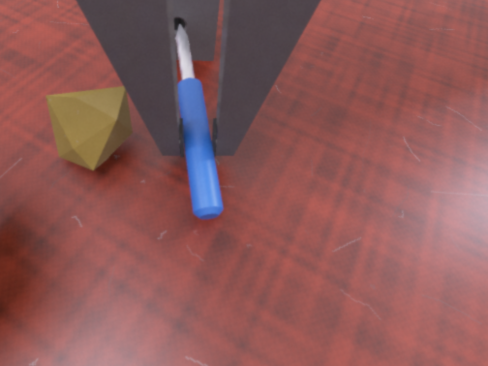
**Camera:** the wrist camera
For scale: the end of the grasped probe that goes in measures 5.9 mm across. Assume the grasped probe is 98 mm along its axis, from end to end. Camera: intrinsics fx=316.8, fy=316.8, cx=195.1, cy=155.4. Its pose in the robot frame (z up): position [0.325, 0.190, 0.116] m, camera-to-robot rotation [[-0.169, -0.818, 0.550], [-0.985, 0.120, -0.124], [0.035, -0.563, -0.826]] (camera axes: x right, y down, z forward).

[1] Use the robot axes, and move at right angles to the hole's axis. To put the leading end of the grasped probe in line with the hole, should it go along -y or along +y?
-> +y

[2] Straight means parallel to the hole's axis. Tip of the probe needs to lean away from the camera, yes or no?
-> Yes

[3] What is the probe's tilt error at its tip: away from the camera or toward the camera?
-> The tip is off by 7° toward the camera.

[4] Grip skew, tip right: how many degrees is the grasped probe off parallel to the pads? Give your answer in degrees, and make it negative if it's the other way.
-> -8

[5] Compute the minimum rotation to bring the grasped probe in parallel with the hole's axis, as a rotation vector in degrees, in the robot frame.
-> [1, 8, -8]

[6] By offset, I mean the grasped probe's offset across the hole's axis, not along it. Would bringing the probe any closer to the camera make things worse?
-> Yes

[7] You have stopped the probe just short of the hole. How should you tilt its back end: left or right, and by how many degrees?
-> Left, 9°

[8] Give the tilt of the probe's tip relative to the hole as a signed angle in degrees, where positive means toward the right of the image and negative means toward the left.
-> -9°

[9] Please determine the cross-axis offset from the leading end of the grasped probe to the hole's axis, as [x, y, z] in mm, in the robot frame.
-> [0.2, 1.0, -0.8]
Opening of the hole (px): (177, 25)
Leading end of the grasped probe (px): (179, 24)
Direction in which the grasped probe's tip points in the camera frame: [-0.13, -0.89, 0.44]
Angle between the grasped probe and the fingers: 98°
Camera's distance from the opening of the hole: 17.2 cm
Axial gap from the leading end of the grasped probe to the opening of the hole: 0.2 mm
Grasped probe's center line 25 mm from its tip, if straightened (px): (178, 57)
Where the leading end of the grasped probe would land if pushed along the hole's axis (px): (179, 24)
